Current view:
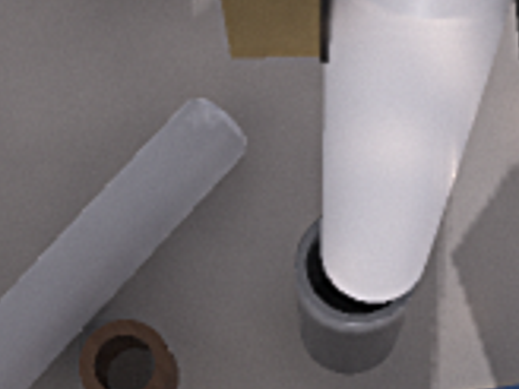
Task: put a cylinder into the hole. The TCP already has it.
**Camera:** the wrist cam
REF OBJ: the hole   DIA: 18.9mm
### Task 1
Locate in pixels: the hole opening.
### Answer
(357,264)
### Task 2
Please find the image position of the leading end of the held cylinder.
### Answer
(373,254)
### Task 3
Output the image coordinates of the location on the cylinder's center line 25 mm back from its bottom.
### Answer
(381,206)
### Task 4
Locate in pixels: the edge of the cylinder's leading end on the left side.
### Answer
(333,248)
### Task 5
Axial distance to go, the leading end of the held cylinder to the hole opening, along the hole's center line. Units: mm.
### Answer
10 mm
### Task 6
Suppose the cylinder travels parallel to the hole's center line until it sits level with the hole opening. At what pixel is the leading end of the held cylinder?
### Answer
(370,269)
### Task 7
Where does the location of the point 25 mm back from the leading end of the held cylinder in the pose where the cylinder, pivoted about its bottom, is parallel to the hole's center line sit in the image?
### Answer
(381,209)
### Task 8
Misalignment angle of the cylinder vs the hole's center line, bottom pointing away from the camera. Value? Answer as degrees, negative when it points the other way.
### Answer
-1.1
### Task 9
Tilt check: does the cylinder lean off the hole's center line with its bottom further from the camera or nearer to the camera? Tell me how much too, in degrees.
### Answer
1.1° nearer
